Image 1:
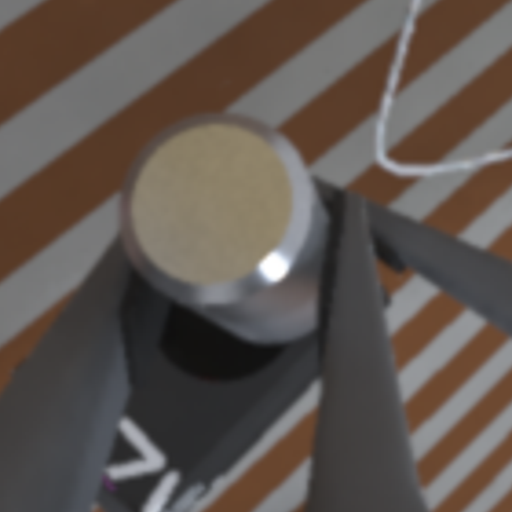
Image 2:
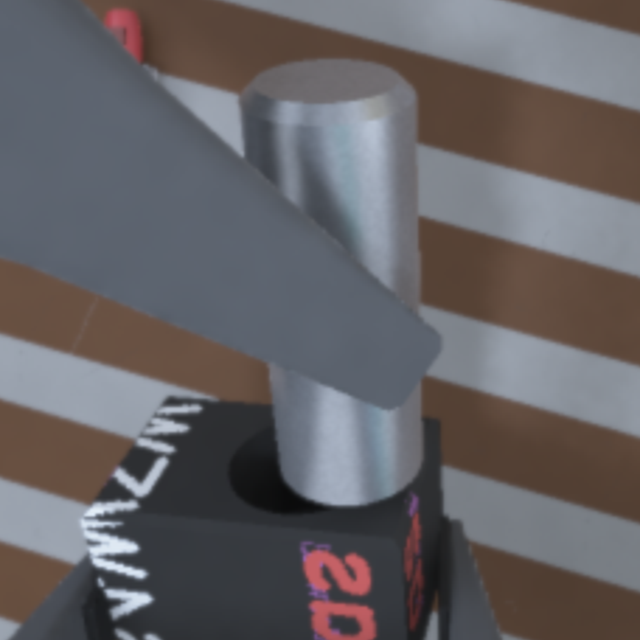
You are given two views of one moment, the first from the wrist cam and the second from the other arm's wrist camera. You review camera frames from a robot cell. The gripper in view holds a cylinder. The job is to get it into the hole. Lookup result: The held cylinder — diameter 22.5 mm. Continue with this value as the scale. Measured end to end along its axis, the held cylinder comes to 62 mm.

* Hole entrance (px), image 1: (224, 301)
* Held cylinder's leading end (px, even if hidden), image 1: (275, 272)
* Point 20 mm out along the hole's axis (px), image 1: (202, 290)
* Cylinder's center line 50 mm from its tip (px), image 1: (228, 220)
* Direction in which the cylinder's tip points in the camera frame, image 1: [-0.02, 0.33, 0.94]
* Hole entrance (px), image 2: (305, 463)
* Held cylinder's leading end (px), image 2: (352, 467)
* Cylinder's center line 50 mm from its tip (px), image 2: (332, 173)
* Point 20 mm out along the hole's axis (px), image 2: (291, 361)
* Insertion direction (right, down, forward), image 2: [0.03, 0.84, 0.54]
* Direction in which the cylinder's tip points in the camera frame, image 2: [0.00, 0.84, 0.54]
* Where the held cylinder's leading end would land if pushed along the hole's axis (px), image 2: (353, 479)
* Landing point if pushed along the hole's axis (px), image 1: (277, 273)
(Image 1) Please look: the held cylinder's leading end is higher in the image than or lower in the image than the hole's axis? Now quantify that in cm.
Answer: Higher, 0.4 cm
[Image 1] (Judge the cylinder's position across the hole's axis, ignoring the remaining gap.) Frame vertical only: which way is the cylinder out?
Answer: Toward the top
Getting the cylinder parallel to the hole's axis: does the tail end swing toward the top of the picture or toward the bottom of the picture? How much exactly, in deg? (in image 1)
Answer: Down, 1 deg
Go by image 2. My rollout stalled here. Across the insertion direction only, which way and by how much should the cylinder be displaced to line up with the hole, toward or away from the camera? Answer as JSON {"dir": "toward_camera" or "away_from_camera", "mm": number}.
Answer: {"dir": "away_from_camera", "mm": 6}
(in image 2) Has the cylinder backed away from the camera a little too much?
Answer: No
